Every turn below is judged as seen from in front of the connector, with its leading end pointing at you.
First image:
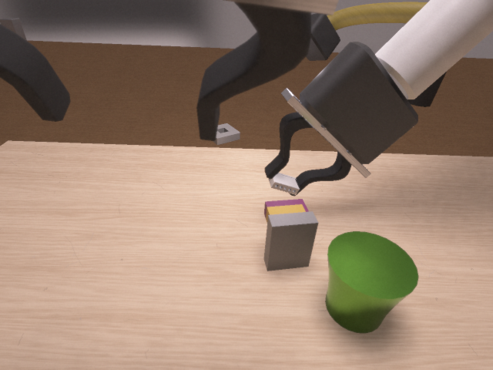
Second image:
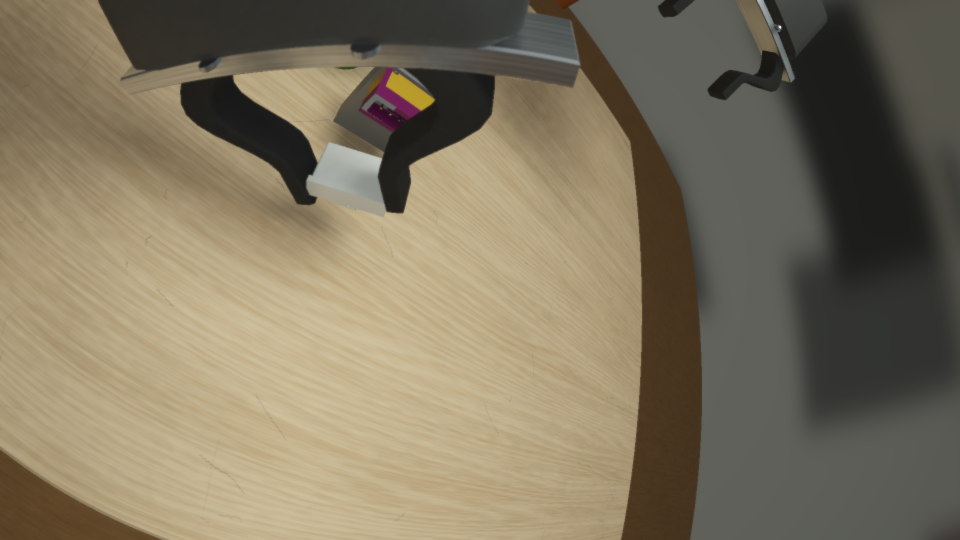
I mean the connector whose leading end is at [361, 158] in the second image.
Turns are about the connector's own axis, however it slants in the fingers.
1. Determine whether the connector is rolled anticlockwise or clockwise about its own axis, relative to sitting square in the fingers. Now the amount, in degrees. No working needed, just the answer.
Anticlockwise, 19.8°
